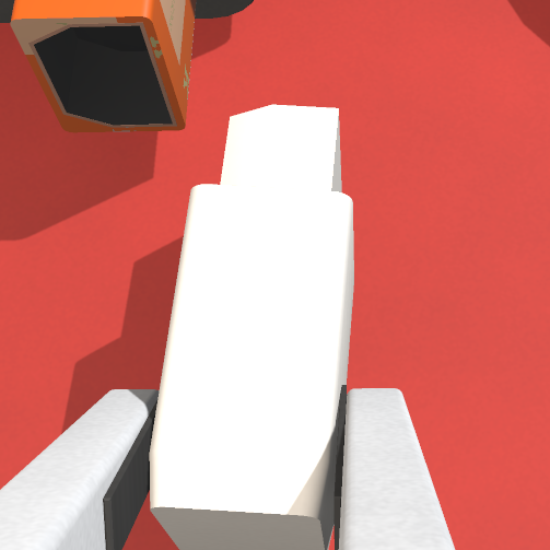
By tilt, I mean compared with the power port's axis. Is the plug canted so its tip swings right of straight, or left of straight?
Right
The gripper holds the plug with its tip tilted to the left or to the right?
The tip is tilted to the right.
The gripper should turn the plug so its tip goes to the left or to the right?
So the tip goes to the left.
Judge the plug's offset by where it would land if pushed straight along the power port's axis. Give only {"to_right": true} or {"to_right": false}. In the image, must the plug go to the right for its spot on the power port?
{"to_right": false}
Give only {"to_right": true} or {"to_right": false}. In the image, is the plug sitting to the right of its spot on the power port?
{"to_right": true}
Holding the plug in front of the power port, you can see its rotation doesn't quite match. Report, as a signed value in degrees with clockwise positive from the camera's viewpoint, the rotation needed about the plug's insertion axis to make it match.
-1.9 degrees
